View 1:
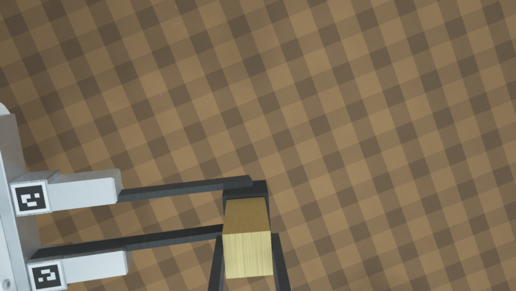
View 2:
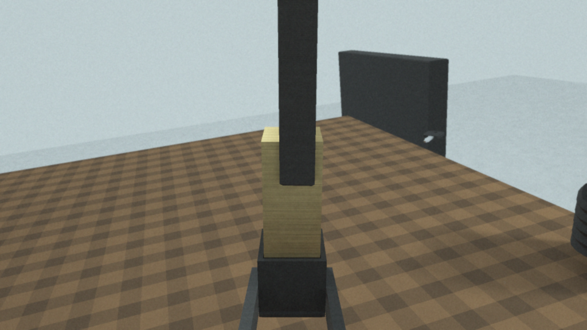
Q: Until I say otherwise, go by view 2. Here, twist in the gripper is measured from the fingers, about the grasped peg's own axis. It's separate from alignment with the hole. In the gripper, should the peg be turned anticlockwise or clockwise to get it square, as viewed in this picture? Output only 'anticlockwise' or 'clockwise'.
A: clockwise
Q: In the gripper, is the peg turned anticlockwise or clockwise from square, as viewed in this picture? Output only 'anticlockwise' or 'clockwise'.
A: anticlockwise
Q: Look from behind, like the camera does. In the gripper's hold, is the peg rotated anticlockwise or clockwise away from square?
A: It's rotated anticlockwise by 3 degrees.
